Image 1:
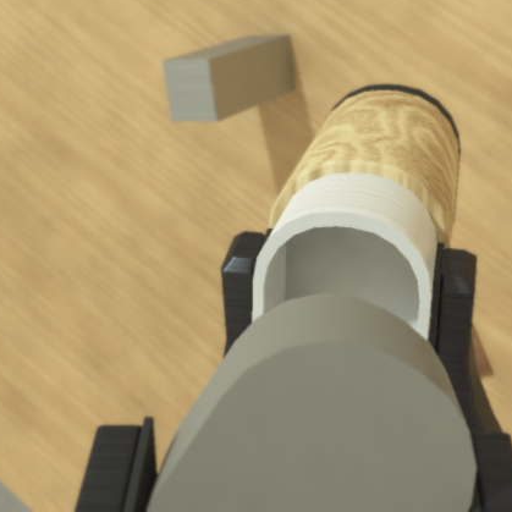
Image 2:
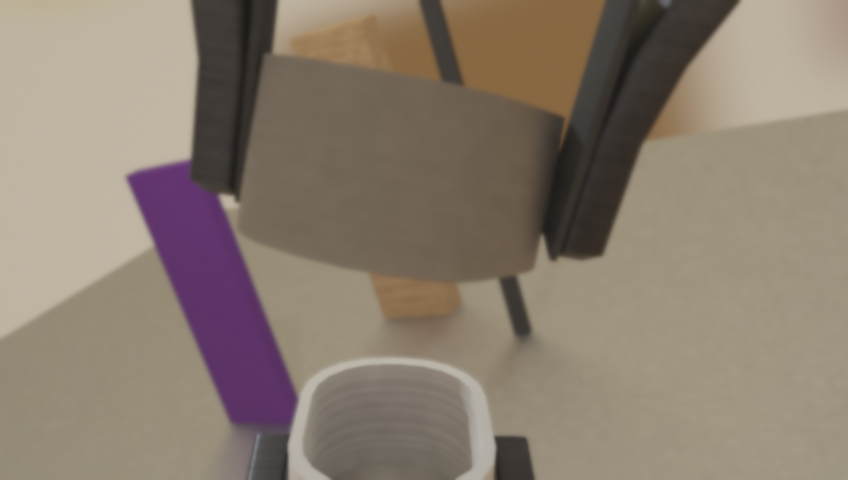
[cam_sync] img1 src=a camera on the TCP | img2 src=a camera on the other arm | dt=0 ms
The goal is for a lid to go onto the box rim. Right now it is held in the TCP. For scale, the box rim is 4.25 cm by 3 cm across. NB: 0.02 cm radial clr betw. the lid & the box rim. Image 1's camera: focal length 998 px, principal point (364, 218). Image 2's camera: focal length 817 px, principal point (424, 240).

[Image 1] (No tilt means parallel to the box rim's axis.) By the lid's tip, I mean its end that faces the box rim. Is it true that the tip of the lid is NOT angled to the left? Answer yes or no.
no
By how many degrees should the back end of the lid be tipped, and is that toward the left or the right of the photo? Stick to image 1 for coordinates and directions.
7°, toward the left.
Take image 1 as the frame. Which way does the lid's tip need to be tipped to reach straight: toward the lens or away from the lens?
Toward the lens, by 12°.
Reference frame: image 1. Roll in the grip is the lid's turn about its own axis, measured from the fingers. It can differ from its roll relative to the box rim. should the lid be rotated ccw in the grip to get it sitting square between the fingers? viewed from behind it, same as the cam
yes
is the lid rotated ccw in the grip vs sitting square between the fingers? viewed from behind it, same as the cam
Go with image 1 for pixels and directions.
no
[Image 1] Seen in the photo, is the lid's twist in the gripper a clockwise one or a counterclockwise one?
It's a clockwise twist.
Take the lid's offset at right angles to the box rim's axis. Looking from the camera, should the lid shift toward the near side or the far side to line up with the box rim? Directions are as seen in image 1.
Near side
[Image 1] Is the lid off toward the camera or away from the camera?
away from the camera
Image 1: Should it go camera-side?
Yes.
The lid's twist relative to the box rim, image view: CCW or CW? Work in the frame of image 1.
CW
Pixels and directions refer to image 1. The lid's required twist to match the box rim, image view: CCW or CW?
CCW
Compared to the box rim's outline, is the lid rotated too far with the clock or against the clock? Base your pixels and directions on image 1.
with
